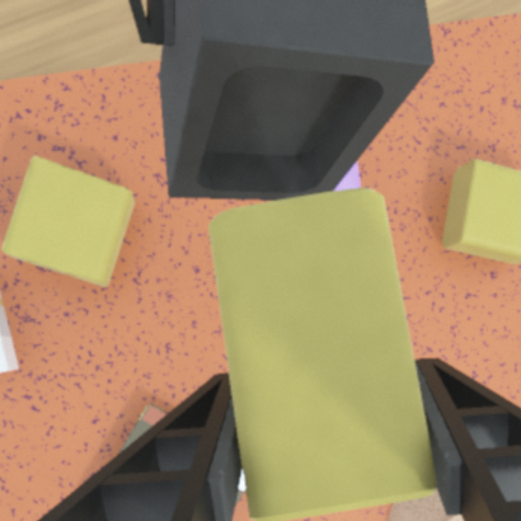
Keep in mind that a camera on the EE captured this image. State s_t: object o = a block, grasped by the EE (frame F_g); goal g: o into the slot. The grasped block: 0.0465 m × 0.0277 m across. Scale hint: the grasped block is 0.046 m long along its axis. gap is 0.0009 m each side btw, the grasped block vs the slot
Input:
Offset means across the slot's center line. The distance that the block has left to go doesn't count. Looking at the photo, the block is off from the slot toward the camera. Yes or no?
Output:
Yes
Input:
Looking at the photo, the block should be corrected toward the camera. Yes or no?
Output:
No
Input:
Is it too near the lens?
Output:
Yes
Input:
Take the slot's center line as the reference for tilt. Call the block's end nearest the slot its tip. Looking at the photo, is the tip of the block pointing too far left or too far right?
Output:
It's pointing too far left.
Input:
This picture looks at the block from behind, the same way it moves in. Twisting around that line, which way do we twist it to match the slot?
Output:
Clockwise.
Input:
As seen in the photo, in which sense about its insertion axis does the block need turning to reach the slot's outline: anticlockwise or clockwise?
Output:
clockwise
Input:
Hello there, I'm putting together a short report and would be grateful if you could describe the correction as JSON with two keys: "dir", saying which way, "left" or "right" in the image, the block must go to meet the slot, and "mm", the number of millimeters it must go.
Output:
{"dir": "left", "mm": 2}
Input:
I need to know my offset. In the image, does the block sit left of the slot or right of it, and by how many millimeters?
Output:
Right of it, 2 mm
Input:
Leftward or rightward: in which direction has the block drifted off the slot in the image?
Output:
Rightward
